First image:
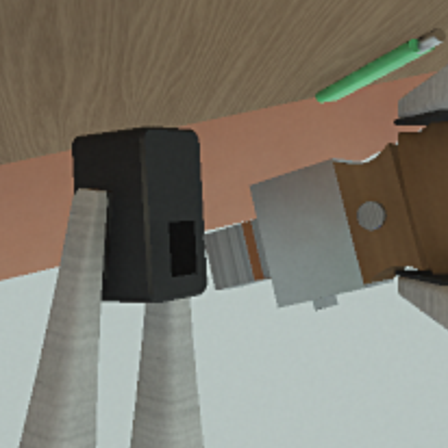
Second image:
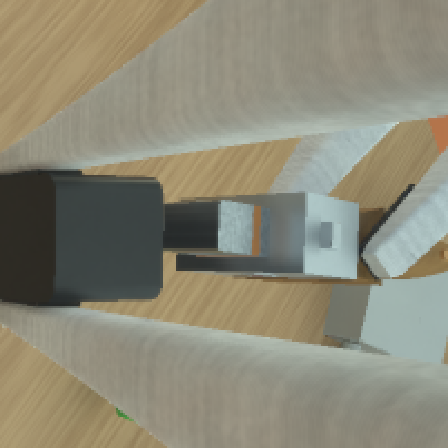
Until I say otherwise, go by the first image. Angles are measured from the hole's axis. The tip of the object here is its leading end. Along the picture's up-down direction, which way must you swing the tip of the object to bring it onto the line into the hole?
Upward
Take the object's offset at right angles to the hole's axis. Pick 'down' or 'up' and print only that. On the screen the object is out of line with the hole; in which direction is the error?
down
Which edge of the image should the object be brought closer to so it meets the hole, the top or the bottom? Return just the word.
top
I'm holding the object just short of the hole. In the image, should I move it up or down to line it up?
up
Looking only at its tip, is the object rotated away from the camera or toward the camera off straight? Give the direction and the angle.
Toward the camera, 4°
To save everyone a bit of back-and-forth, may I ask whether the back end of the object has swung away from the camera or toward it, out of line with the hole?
Away
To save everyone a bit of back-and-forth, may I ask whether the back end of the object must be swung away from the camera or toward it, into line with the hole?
Toward
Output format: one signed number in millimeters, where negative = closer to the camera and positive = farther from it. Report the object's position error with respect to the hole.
-2.8
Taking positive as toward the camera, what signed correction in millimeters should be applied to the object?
-2.8 mm
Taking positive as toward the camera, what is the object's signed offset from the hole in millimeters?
+2.8 mm
